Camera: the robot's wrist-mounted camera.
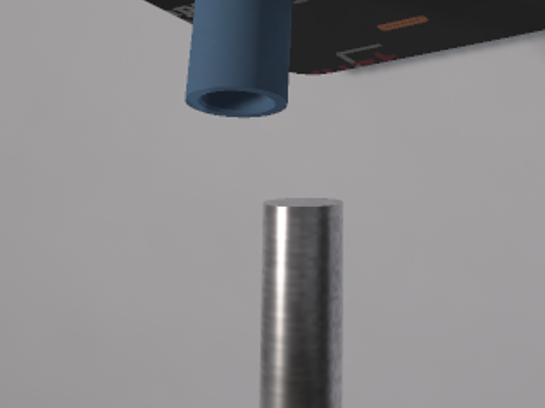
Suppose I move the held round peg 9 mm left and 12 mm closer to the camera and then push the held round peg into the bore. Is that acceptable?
Not yet. That move goes the wrong way. Swing the held round peg's rear end 2° left and 17° closer to the camera, pivoting on its leading end. Shift the held round peg 9 mm left and 12 mm farther from the camera. Then guide it straight in.

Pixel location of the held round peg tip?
(303, 202)

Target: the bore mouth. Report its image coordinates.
(236, 102)

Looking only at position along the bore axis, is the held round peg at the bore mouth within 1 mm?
no

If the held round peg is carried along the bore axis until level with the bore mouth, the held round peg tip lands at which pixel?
(307, 75)
